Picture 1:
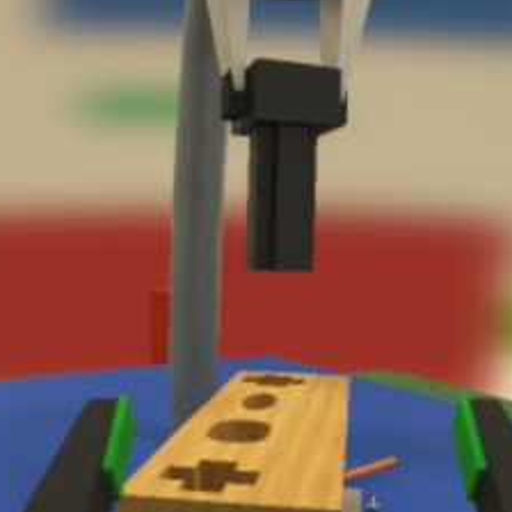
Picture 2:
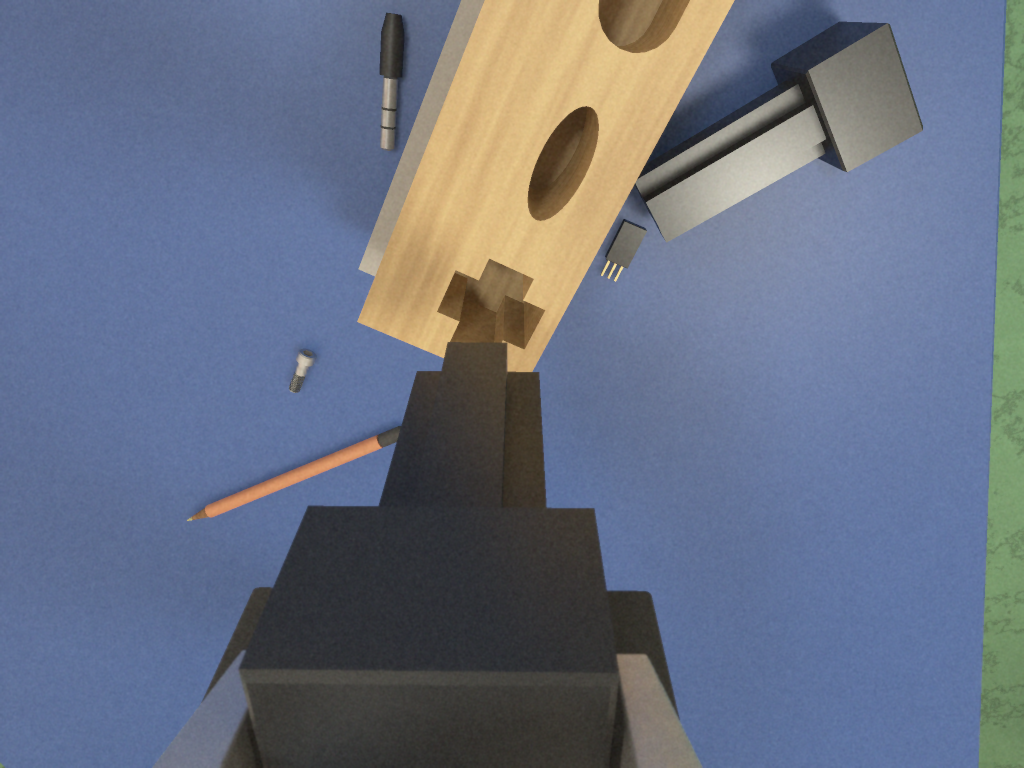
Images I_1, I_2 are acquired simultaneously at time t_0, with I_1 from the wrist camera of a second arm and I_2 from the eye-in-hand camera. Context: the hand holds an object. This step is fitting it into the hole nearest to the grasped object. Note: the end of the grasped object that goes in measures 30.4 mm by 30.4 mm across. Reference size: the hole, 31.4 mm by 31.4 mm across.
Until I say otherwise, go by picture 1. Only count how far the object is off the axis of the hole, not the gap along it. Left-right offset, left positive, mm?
-1 mm
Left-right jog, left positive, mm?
1 mm
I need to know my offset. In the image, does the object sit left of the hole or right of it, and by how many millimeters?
Right of it, 1 mm
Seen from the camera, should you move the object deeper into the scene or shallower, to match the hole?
Shallower
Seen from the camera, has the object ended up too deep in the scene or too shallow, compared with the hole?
Too deep
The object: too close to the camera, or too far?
Too far
